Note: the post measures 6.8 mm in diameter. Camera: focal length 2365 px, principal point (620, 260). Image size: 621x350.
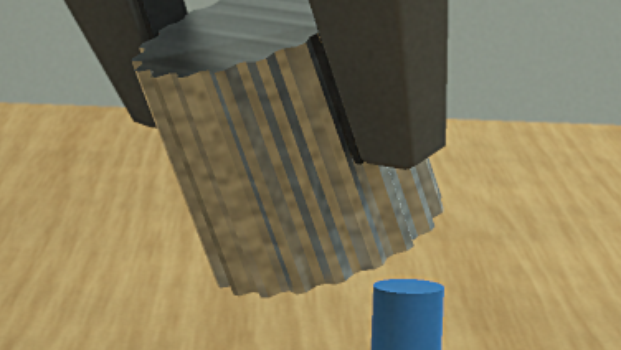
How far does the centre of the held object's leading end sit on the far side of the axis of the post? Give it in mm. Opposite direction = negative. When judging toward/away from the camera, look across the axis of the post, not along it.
-8.1
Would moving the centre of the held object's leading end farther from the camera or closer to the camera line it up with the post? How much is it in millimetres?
8.1 mm farther
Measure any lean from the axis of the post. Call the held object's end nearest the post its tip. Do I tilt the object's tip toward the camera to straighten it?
Yes.
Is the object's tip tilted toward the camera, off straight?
No.
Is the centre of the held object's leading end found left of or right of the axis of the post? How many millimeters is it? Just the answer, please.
7.7 mm left
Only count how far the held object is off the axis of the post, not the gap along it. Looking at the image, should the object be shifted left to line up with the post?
No
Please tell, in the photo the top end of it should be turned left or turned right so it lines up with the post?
right
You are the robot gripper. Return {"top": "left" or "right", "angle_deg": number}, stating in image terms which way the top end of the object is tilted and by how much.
{"top": "left", "angle_deg": 20}
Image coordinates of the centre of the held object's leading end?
(328, 237)
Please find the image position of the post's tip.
(408, 286)
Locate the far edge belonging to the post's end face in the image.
(408, 278)
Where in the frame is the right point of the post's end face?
(444, 287)
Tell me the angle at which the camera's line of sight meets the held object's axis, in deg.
68
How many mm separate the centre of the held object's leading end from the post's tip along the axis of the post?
6.0 mm
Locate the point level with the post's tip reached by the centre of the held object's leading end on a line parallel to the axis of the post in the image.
(326, 301)
